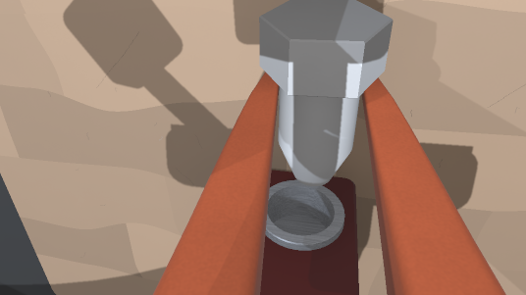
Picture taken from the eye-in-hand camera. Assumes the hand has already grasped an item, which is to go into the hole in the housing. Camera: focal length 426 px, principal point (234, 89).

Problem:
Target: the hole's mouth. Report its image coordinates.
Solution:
(300, 208)
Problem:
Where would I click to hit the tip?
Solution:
(312, 173)
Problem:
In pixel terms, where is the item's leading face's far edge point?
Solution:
(312, 160)
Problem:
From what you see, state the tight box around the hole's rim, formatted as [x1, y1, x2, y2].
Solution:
[266, 185, 334, 235]
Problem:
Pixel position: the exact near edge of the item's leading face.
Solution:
(312, 186)
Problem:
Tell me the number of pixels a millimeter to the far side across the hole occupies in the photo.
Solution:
1.7
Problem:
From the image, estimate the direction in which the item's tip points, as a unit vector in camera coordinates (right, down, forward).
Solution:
[0.04, 0.85, 0.52]
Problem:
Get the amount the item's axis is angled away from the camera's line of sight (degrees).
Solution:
47.8°
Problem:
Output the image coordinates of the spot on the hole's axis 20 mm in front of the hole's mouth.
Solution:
(301, 172)
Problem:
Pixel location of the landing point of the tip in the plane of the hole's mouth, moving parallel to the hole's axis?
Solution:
(309, 225)
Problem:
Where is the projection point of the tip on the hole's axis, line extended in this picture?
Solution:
(302, 157)
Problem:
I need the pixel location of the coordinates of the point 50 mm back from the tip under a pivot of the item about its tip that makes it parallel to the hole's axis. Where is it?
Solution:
(319, 51)
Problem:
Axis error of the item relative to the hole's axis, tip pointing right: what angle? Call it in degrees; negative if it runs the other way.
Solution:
-0.8
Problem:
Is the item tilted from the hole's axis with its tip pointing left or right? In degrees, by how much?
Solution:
Left, 0.8°
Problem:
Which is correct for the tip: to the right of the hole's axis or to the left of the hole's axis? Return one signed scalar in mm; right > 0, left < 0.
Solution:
4.0
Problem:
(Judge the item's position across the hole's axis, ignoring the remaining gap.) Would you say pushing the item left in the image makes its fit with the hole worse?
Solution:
No
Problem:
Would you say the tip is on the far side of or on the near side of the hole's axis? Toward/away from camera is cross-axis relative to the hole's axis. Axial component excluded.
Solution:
Near side
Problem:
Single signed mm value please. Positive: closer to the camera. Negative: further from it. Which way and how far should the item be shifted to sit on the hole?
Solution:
-8.8
